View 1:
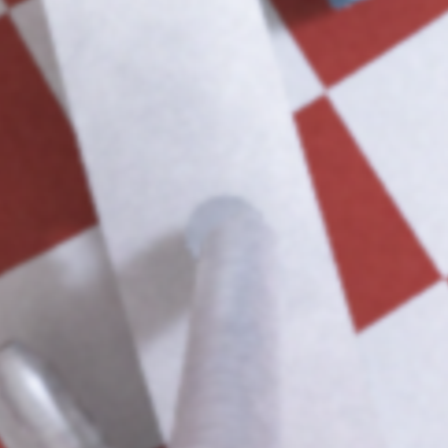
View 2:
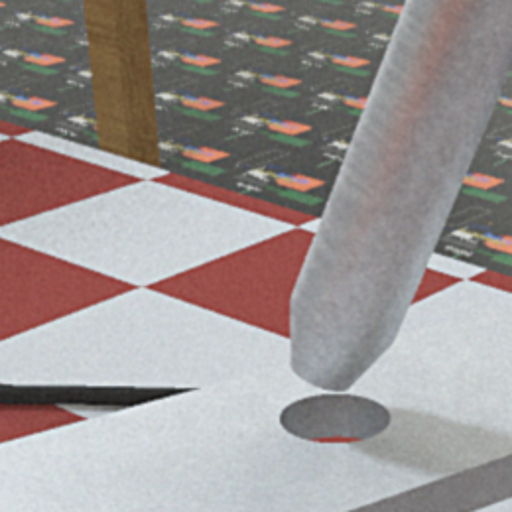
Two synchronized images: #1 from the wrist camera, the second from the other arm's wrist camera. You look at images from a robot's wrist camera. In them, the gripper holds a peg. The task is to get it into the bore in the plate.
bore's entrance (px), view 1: x=225, y=233
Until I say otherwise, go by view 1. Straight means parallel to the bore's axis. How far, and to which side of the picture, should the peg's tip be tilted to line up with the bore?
6° to the left
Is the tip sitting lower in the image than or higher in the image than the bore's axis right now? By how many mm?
higher, 0.8 mm
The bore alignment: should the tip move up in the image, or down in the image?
down
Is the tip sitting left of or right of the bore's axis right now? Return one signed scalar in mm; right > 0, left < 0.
3.0
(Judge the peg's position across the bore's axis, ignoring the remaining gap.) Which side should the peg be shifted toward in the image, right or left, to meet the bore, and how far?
Left, 3.0 mm
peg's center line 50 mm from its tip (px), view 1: x=230, y=404
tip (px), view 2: x=320, y=375
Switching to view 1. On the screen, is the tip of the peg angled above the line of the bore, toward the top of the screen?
Yes
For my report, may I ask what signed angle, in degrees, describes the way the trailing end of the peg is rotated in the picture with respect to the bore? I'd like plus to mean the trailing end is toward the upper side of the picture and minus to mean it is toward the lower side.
-21°
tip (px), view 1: x=244, y=232
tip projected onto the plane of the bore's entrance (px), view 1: x=242, y=229
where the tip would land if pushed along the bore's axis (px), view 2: x=321, y=408
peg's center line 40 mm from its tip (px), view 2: x=441, y=78
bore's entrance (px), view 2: x=335, y=417
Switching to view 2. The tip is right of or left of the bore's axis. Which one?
left
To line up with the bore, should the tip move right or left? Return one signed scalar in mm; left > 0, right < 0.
-1.7
